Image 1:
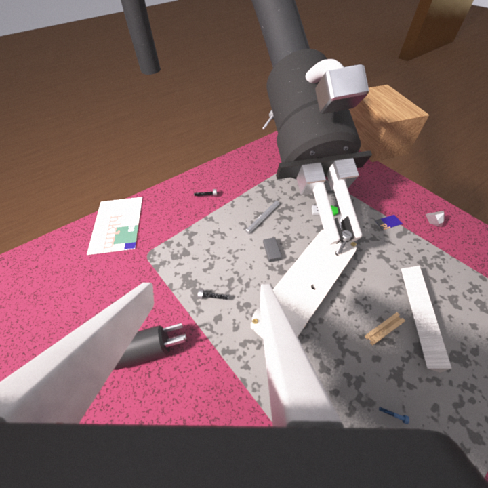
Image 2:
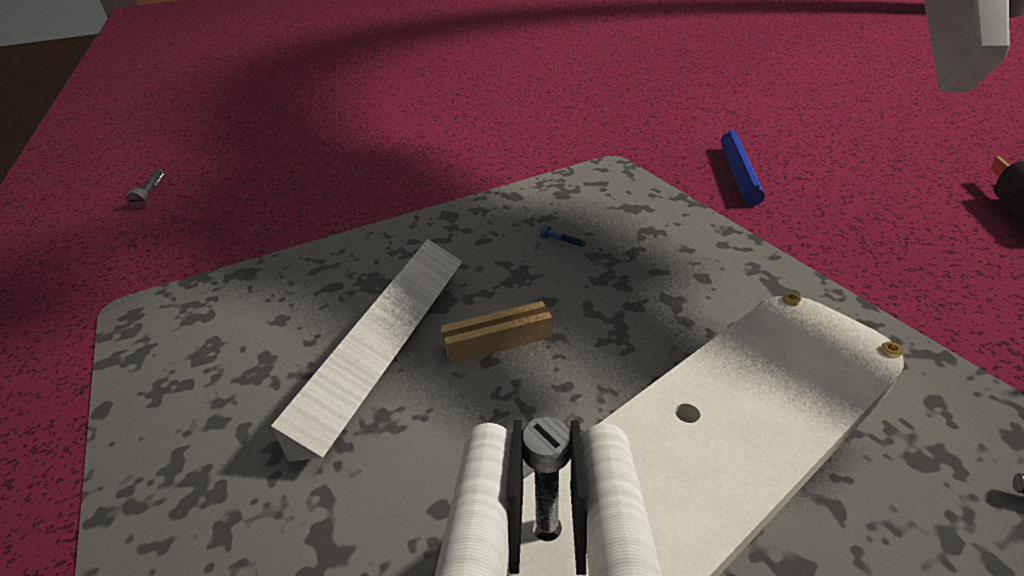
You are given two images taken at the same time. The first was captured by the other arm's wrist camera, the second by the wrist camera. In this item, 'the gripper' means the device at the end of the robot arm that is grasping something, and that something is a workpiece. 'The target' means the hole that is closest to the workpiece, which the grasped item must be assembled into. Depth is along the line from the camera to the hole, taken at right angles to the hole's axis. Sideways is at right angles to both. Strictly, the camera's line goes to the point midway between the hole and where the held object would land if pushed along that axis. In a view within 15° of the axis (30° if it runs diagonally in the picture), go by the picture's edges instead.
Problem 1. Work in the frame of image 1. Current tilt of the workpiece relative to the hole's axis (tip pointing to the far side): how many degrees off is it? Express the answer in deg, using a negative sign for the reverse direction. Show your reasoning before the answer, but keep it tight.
If it were straight, the workpiece would be seen about 38° from end-on
It's seen about 38° from end-on
Its top leans 38 - 38 = 0°
Answer: 0
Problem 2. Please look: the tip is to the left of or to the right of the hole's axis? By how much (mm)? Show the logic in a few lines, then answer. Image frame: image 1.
Tip at [338, 252], hole at [338, 253]
Gap along the axis ≈ 1.9 mm
Pushed straight in, it lands at [338, 253]
Its miss has a component of 0.0 px right
Scale that way ≈ 1.03 px/mm
Offset = 0.0 / 1.03 = 0.0 mm
Answer: 0.0 mm
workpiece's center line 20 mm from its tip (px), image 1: [343, 240]
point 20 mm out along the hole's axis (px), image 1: [343, 241]
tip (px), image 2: [547, 522]
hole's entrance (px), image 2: [547, 527]
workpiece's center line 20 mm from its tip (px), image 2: [546, 468]
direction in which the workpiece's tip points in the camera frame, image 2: [0.04, 0.79, 0.62]
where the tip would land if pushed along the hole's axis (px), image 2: [547, 527]
